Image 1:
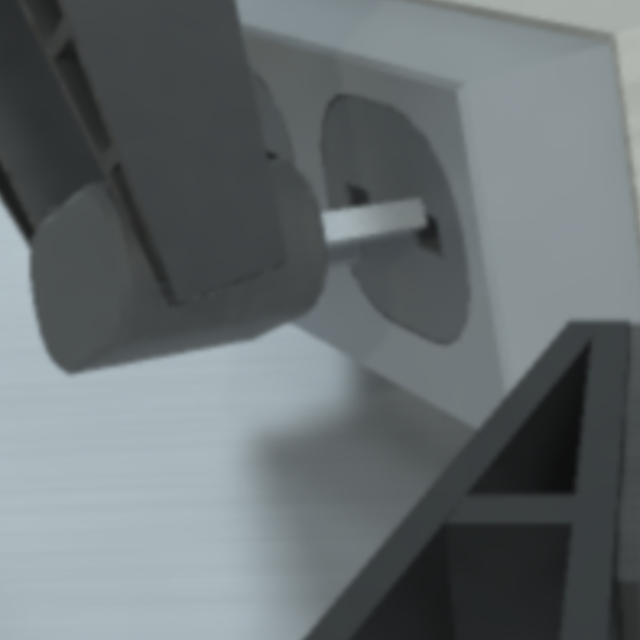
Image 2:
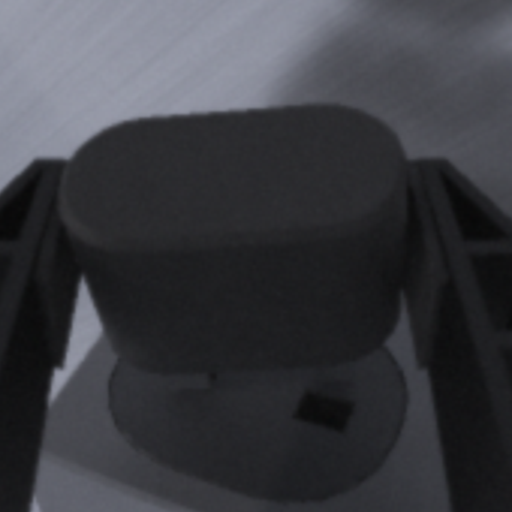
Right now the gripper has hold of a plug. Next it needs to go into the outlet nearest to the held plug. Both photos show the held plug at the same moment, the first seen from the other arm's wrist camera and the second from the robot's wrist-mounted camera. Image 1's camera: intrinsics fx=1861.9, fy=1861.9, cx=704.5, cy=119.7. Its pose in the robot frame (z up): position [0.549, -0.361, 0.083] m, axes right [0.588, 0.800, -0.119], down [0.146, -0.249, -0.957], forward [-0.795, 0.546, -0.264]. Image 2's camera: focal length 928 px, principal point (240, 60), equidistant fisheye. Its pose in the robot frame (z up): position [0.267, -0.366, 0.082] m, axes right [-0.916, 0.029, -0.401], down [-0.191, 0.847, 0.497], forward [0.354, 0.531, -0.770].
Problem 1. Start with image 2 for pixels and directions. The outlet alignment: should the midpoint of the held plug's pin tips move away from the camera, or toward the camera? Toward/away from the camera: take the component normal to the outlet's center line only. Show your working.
Image 2: tip at (262, 375), outlet at (257, 389)
Image 1: tip at (385, 232), outlet at (391, 217)
Let g be the gap along the axis, d the offset away from image 2's camera, and s the offset to the right in image 2
s ≈ 0.9 mm
In image 2 it looks 2.2 mm out along the axis: 0.61 g + 0.79 d = 2.2
In image 1 it looks 1.5 mm out along the axis: 0.92 g - 0.04 d + 0.39 s = 1.5
Solving: g = 1.3 mm, d = 1.8 mm
Answer: Toward

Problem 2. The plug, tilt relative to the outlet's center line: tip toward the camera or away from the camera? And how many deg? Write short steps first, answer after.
Tip at (262, 375)
30 mm back along its center line: (243, 255)
If it were straight, that would be at (259, 234)
The difference has a component of 19.8 px toward the camera
At about 5.26 px/mm, that's 19.8 / 5.26 = 3.8 mm
Its back end leans asin(3.8 / 30) = 7° that way, so its tip points away from the camera
Answer: 7 deg away

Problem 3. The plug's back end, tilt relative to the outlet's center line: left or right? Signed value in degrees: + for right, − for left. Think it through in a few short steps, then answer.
Tip at (262, 375)
30 mm back along its center line: (243, 255)
If it were straight, that would be at (259, 234)
The difference has a component of 16.3 px left
At about 7.7 px/mm, that's 16.3 / 7.7 = 2.1 mm
Its back end leans asin(2.1 / 30) = 4° that way, so its tip points right
Answer: -4

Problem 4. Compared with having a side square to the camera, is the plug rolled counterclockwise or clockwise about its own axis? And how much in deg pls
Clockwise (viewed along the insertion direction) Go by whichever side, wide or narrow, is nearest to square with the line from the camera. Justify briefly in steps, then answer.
Across its tip, its midline runs from (171, 380) to (354, 368)
Square to the camera, that would run from (171, 388) to (353, 360)
So it's rolled about 6° clockwise
Answer: 6 deg clockwise

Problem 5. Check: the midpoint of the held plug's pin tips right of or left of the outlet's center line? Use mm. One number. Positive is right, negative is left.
0.9

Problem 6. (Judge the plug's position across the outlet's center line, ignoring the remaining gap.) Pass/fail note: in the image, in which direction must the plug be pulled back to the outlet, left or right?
Left

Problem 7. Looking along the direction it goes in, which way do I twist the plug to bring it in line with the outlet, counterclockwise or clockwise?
Twist it 24° clockwise.

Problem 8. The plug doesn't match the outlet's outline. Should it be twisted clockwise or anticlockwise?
clockwise
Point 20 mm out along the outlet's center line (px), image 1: (266, 256)
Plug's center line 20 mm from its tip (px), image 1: (258, 253)
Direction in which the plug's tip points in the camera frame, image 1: [0.80, -0.11, 0.59]
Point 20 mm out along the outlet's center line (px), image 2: (254, 302)
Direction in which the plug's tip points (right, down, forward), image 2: [0.10, 0.77, 0.63]
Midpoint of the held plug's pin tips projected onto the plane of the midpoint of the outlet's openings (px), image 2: (262, 380)
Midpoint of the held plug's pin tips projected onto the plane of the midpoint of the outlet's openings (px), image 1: (393, 230)

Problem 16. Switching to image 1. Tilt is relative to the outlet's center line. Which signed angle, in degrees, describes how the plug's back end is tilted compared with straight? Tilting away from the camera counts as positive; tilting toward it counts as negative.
-3°

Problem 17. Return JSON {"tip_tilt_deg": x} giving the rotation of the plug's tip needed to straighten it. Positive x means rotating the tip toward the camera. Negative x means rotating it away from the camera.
{"tip_tilt_deg": 3}
